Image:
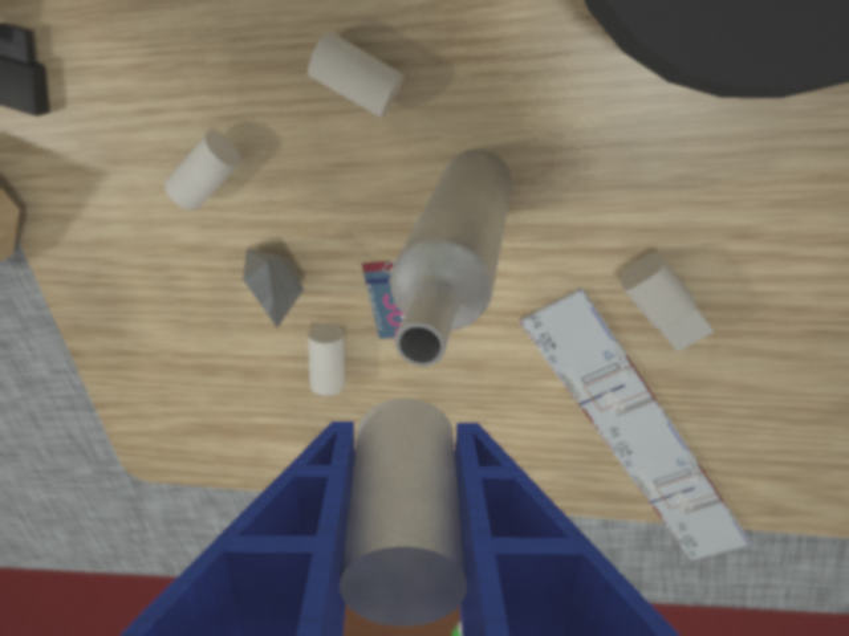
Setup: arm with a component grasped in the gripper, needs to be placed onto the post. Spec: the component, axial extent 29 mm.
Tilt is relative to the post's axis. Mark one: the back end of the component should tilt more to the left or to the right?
left
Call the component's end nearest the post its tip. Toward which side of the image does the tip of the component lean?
Left
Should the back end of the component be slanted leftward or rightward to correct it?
It should be slanted leftward.
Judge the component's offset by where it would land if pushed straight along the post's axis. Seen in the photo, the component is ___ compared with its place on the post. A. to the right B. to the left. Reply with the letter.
A
